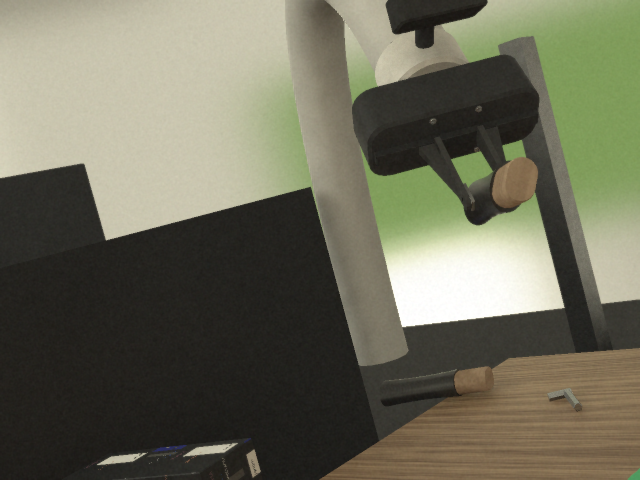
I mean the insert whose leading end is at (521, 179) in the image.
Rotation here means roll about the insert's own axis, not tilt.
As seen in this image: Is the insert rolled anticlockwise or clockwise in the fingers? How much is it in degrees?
Clockwise, 27°
